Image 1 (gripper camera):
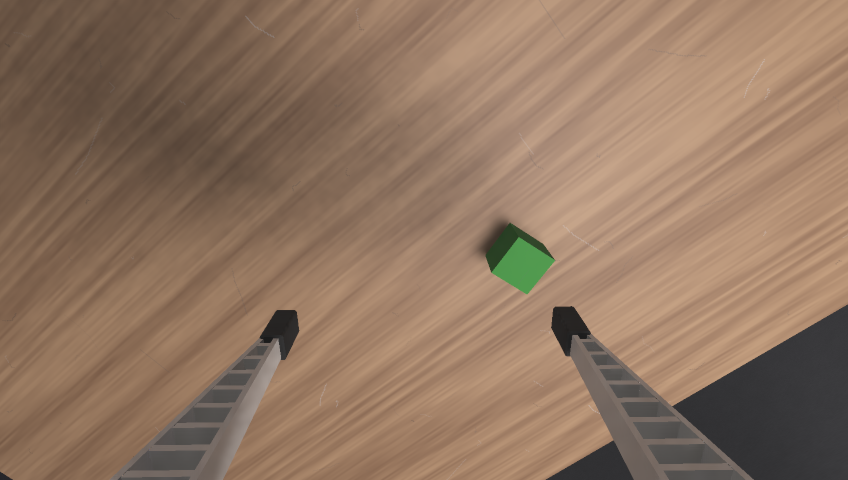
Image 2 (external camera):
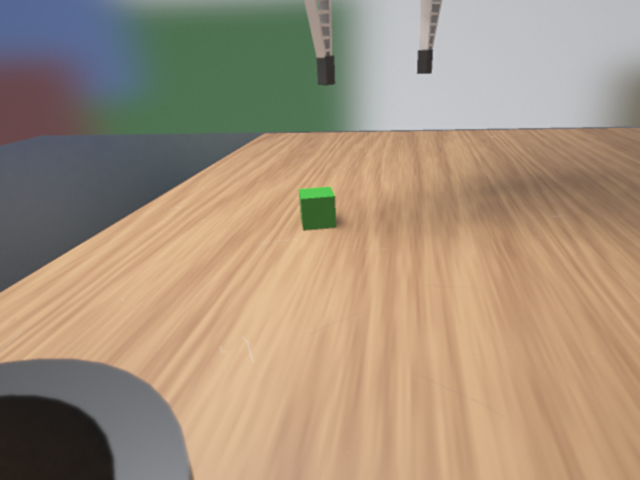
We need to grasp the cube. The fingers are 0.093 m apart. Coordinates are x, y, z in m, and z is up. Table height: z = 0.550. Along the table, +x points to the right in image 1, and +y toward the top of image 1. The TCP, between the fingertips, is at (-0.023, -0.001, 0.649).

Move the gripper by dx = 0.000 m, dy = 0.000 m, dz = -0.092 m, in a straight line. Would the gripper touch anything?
Yes.
